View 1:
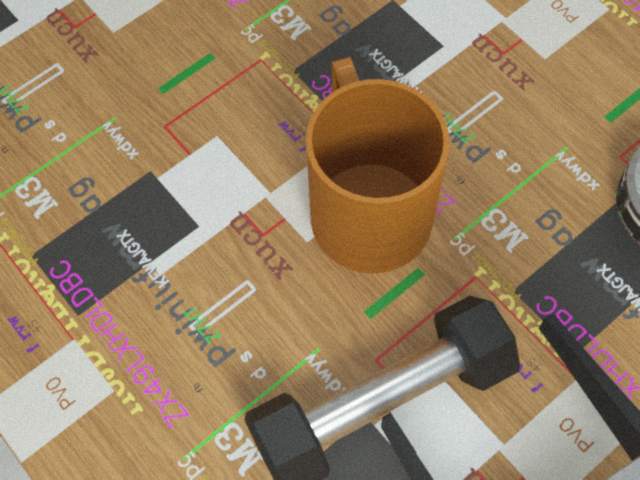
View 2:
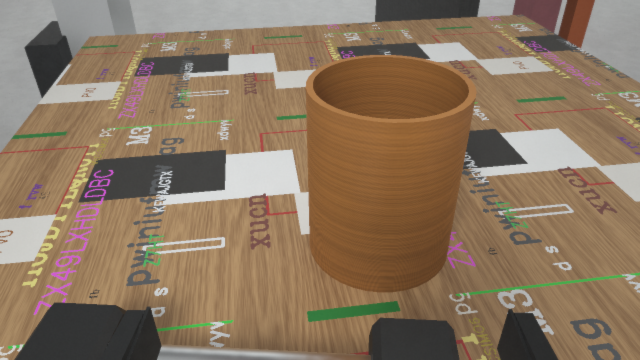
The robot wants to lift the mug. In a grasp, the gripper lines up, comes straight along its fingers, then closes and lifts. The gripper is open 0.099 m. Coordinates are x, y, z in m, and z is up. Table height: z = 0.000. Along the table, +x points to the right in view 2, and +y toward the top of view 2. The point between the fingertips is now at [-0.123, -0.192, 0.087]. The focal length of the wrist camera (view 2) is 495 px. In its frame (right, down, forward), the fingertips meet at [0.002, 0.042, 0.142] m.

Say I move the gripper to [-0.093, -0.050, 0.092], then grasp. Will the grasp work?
Yes.

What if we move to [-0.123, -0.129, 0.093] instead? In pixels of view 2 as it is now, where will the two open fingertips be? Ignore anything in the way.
[198, 186] and [454, 187]

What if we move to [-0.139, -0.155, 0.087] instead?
[139, 240] and [421, 241]
